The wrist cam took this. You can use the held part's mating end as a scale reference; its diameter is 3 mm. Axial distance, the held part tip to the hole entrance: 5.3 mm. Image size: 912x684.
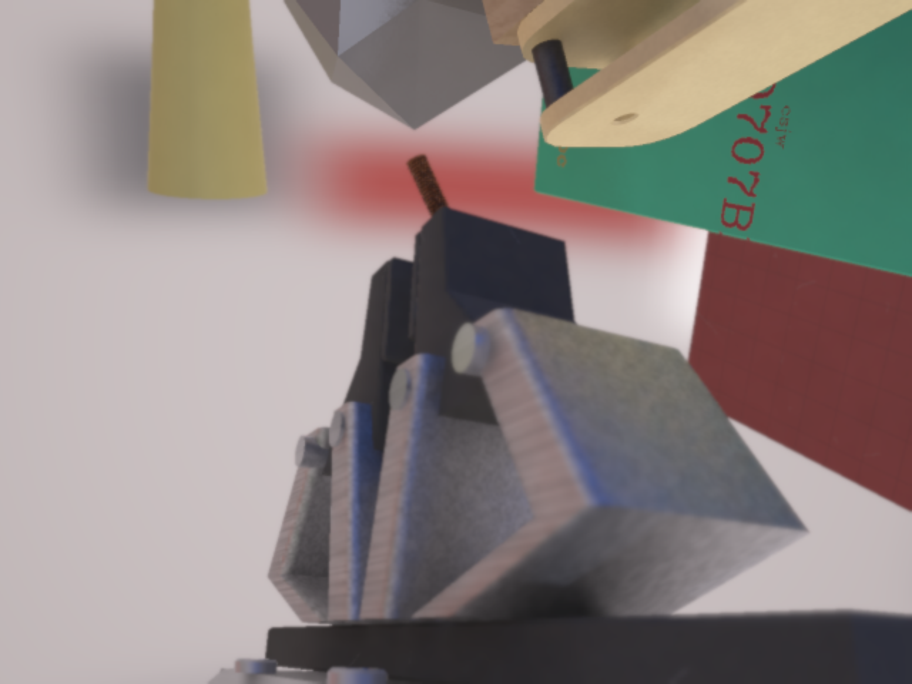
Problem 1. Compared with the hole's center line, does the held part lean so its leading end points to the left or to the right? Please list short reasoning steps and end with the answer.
Leading end at [415, 158]
10 mm back along its center line: [447, 227]
If it were straight, that would be at [433, 231]
The difference has a component of 14.1 px to the right
At about 7.6 px/mm, that's 14.1 / 7.6 = 1.9 mm
Its tail end leans asin(1.9 / 10) = 11° that way, so its leading end points to the left
Answer: left

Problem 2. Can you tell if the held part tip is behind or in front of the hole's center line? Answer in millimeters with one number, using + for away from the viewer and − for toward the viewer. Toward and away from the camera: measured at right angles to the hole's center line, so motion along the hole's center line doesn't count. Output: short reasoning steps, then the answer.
Leading end at [415, 158], hole at [624, 119]
Gap along the axis ≈ 5.3 mm
Pushed straight in, it lands at [406, 121]
Its miss has a component of 58.6 px toward the viewer
Scale that way ≈ 2.28 px/mm
Offset = 58.6 / 2.28 = 25.7 mm
Answer: -25.7

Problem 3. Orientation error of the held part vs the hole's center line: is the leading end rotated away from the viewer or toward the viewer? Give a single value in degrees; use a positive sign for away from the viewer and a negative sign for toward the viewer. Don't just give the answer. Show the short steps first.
If it were straight, the held part would be seen about 72° from end-on
It's seen about 75° from end-on
Its tail end leans 75 - 72 = 3° away from the viewer, so its leading end points toward the viewer
Answer: -3

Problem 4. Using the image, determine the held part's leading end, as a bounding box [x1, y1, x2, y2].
[405, 153, 426, 164]

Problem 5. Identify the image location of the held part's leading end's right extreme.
[426, 153]

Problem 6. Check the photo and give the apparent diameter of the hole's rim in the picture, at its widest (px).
24 px

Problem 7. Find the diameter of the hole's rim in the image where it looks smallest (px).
7 px

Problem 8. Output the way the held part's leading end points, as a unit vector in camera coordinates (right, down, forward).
[-0.42, -0.91, 0.05]

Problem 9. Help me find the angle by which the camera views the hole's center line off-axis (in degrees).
73°

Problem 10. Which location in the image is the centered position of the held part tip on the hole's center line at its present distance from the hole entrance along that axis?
[633, 150]
